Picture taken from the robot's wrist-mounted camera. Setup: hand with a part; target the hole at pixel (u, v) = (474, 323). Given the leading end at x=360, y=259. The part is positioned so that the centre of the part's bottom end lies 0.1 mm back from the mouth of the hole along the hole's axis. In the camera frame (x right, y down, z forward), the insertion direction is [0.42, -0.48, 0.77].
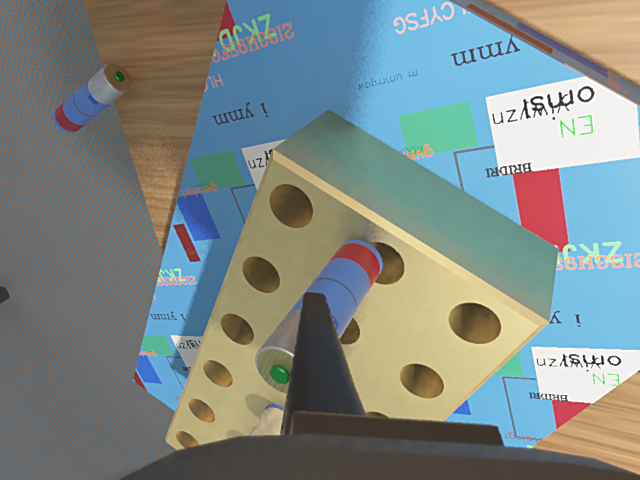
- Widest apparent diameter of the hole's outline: 54 px
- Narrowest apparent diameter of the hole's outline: 40 px
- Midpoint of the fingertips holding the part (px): x=308, y=323
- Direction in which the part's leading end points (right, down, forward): [0.42, -0.48, 0.77]
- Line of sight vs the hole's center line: 39°
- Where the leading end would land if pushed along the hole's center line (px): x=360, y=259
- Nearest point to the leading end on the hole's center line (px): x=474, y=323
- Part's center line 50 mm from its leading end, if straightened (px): x=281, y=372
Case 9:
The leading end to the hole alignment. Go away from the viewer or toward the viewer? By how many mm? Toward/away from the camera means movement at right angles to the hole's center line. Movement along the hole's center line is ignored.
Away, 2.7 mm
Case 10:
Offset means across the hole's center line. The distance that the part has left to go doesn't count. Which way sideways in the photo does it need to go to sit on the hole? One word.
right
